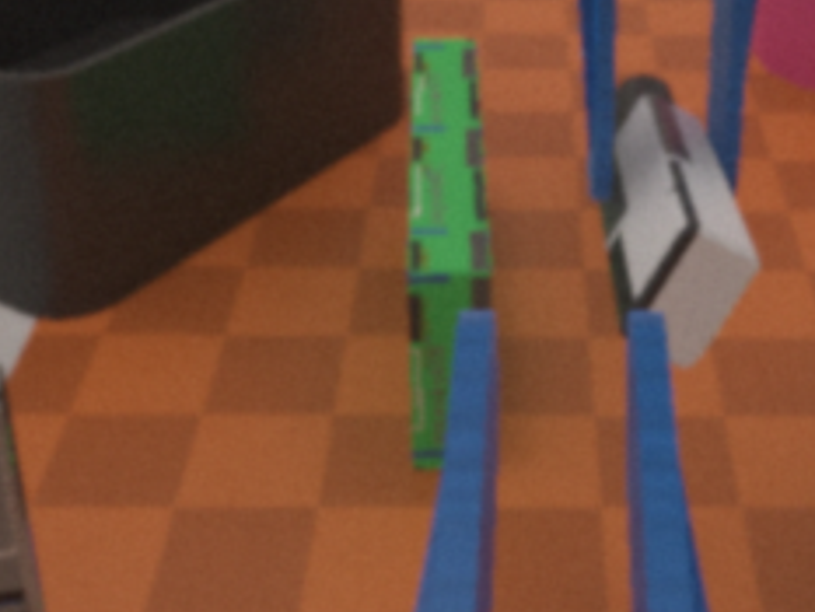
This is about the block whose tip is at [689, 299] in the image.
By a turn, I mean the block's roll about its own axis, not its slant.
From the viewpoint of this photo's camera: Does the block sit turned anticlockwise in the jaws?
No
